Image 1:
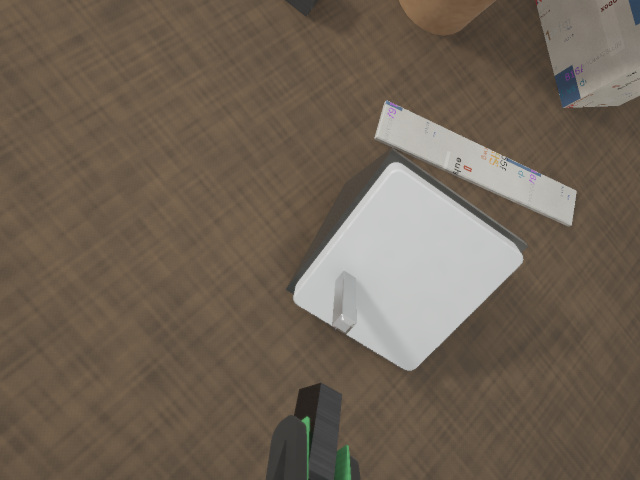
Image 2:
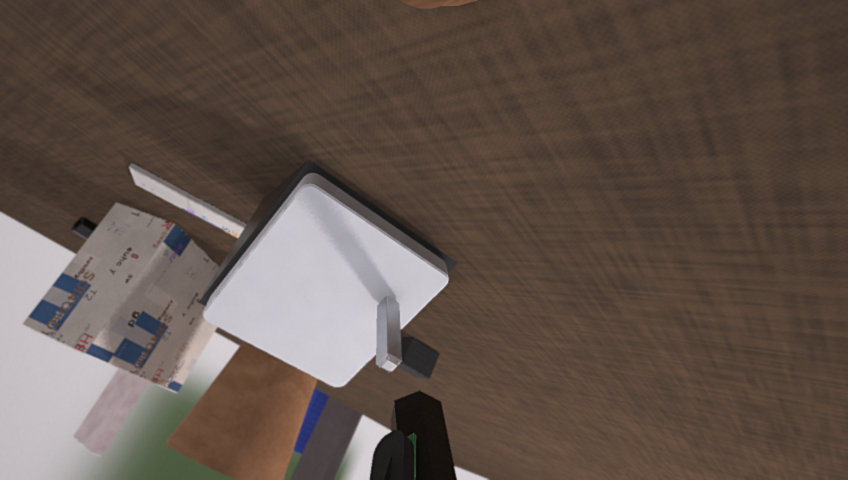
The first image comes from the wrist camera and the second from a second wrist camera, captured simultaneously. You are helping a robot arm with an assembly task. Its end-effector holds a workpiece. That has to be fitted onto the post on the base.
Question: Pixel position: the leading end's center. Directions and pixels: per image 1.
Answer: [320, 399]
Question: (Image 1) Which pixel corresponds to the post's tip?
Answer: [344, 326]
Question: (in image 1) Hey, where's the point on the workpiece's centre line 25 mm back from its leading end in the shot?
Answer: [309, 473]
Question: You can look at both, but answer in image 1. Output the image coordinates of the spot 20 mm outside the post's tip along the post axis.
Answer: [342, 365]
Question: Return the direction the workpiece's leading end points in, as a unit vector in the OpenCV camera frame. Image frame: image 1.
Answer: [0.11, -0.48, 0.87]
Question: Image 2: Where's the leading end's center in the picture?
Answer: [415, 410]
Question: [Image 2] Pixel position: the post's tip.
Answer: [389, 365]
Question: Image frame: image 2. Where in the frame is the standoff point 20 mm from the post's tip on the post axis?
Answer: [389, 414]
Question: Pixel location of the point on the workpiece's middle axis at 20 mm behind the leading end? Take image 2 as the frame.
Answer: [424, 471]
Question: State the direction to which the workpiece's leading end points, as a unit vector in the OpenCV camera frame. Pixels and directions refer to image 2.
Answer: [-0.12, -0.46, 0.88]
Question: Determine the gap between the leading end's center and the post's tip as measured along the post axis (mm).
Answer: 26.1 mm
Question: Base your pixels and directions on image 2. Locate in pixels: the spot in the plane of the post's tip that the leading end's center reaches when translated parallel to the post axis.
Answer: [411, 346]
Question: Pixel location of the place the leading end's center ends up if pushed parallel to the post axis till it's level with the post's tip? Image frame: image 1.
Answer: [325, 346]
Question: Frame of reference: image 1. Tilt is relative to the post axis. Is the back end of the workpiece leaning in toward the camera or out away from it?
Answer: away
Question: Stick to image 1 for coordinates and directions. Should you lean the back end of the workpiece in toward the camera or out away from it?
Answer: toward
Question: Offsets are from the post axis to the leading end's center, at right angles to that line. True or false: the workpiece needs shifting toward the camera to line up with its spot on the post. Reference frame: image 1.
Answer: True
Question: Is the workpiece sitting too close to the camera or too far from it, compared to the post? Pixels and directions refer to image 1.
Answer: Too far
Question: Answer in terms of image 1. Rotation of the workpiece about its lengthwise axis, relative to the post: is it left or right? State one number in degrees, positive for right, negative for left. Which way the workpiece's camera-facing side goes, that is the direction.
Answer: -1.4
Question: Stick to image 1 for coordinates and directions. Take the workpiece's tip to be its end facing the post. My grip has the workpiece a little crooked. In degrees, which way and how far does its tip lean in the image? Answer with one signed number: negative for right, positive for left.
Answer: -2.6°
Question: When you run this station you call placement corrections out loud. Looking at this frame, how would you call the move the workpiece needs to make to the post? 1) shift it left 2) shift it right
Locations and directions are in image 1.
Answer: 2
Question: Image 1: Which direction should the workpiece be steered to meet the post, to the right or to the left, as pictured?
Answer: It should be steered to the right.
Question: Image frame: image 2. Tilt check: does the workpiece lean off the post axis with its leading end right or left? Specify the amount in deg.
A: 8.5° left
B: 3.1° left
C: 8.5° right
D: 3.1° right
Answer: B
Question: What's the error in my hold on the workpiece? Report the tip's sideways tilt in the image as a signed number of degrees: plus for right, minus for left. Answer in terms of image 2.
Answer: -3.1°
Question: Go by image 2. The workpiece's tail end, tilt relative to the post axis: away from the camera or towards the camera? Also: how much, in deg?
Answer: towards, 3.0°
